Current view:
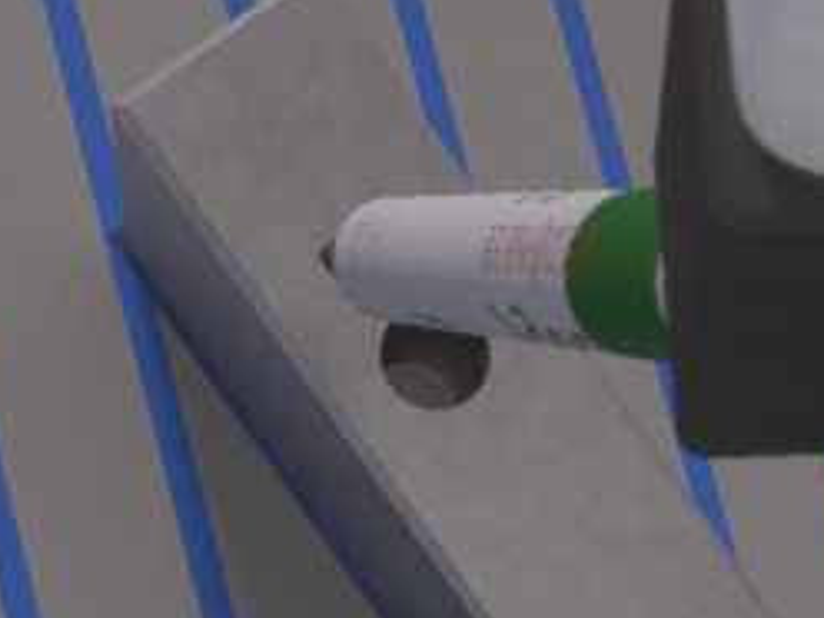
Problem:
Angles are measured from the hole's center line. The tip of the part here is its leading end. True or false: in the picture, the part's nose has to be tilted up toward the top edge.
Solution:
False

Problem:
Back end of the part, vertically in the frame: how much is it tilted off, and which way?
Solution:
15°, down

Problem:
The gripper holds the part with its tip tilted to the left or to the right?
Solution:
The tip is tilted to the left.

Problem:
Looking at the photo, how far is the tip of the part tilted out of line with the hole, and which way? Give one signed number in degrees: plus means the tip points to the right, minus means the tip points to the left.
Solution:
-11°

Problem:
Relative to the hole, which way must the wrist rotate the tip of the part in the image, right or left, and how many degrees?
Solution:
Right, 11 degrees

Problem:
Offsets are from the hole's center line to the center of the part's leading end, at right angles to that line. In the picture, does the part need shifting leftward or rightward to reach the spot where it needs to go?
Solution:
It needs shifting rightward.

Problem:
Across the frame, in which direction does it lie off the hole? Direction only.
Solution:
left

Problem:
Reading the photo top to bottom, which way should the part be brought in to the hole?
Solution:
Toward the bottom

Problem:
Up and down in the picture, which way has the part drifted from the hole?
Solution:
Up

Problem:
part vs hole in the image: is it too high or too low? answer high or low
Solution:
high
